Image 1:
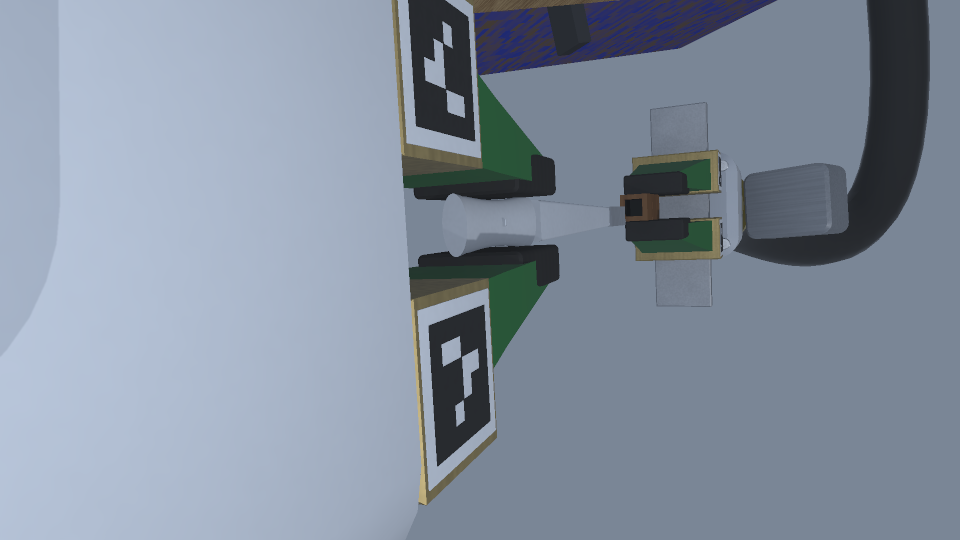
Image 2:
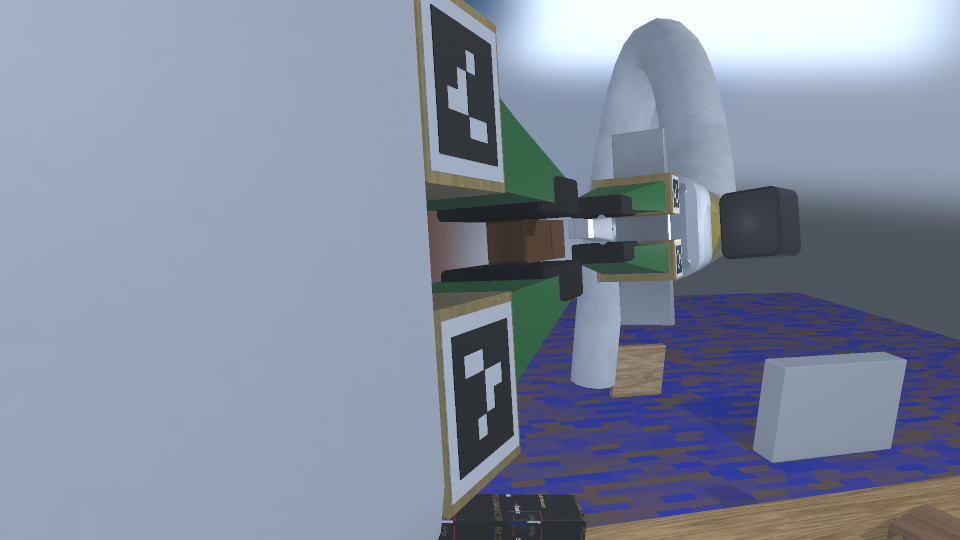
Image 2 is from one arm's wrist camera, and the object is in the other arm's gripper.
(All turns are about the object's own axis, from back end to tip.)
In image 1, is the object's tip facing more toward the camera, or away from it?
away

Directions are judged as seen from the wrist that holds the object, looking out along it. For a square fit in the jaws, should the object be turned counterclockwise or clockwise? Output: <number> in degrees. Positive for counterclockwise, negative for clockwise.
0
